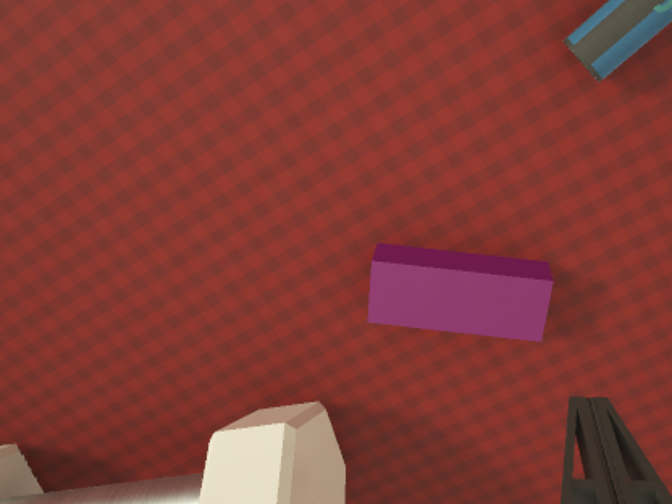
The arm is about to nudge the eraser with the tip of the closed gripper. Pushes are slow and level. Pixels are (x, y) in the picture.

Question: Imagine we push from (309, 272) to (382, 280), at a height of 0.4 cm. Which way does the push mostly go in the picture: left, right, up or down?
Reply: right

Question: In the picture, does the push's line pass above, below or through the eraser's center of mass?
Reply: Through it

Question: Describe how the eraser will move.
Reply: It slides along with almost no turn.
